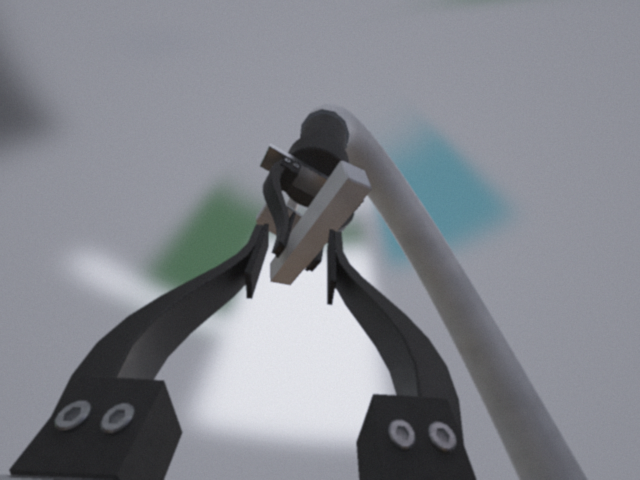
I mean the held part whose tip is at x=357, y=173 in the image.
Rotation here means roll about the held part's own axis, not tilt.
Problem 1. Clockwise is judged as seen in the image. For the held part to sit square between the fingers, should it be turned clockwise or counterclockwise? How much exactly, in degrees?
Clockwise, 16 degrees
